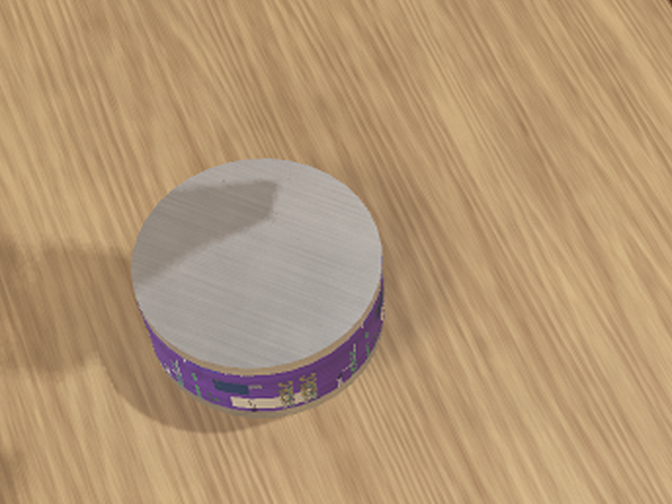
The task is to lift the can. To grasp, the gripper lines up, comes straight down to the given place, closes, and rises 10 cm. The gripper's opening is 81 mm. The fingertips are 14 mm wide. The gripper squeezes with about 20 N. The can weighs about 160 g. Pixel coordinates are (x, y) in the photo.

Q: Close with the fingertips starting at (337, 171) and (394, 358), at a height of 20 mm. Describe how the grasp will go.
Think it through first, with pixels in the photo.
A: Way in: clear.
The fingers overlap it by 15 mm from their tips.
They meet a corner or a slope.
That's too steep for friction to hold.
Answer: It slips out as the fingers close.
